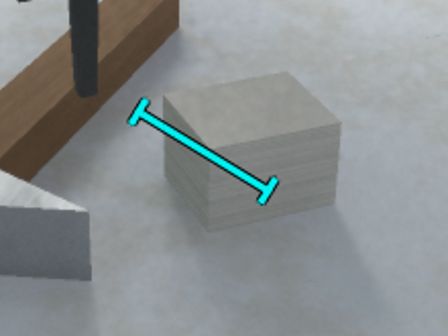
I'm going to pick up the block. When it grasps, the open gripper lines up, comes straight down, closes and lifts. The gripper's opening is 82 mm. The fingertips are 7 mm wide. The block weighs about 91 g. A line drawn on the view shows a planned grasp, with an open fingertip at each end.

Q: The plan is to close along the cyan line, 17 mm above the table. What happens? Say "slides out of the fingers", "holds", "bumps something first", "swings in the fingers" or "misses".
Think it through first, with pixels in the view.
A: Open fingertips: [138, 111] and [268, 190]
Way in: clear.
The fingers overlap it by 21 mm from their tips.
Width at the pads: 52 mm
Once gripped, the pads press on it about 15° from head-on.
Weight: about 91 g
Center of mass: [249, 149], 13 mm horizontally from the middle of where it's gripped
The pads can hold that.
Answer: holds
